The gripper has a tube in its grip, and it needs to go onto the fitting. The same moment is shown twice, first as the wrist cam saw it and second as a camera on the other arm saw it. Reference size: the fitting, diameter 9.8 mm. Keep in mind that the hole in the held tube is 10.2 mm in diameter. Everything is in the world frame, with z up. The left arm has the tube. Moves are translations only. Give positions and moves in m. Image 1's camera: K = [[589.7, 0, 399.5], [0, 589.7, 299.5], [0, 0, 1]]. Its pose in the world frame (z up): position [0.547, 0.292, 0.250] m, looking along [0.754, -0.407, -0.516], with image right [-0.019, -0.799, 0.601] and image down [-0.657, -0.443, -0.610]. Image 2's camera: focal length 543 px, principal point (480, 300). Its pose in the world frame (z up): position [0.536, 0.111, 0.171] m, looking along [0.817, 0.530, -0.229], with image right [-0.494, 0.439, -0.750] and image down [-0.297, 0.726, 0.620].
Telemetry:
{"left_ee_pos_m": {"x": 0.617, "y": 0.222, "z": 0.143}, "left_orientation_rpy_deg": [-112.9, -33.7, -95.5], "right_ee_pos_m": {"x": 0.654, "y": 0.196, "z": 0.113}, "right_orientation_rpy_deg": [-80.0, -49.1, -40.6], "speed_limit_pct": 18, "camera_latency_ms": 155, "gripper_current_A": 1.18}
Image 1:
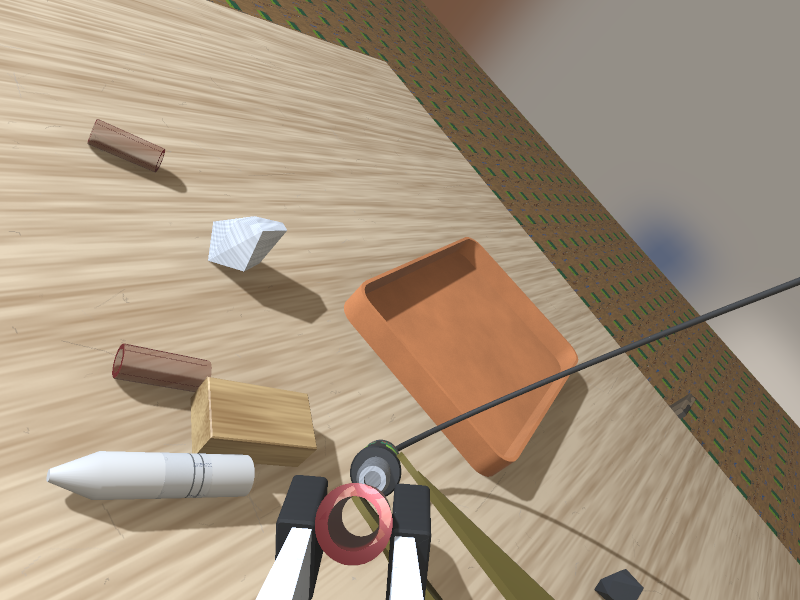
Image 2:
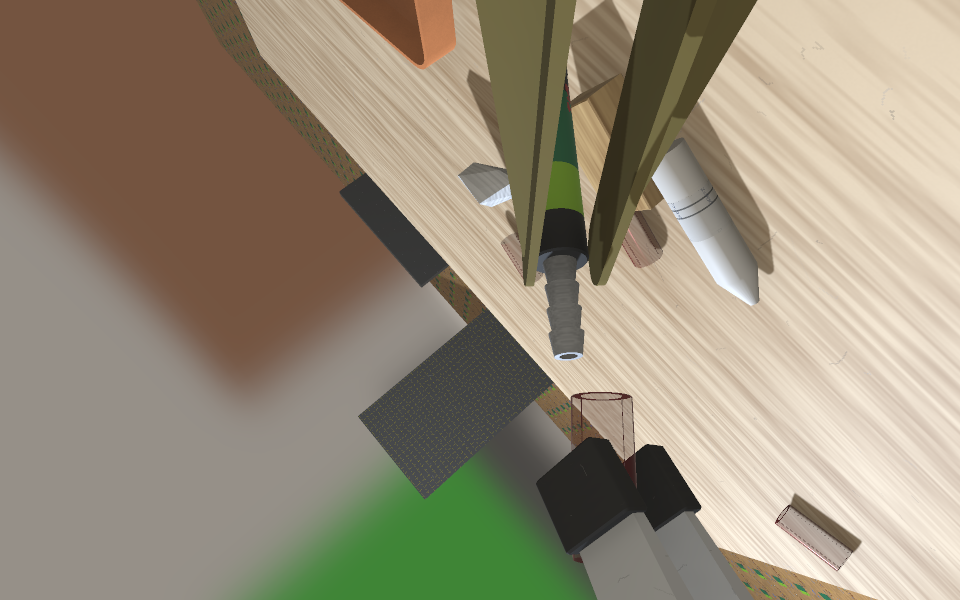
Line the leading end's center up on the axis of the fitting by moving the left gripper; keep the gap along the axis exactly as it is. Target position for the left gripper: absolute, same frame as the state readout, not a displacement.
{"x": 0.623, "y": 0.223, "z": 0.148}
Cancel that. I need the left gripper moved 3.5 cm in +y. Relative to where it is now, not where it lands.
{"x": 0.000, "y": 0.035, "z": 0.000}
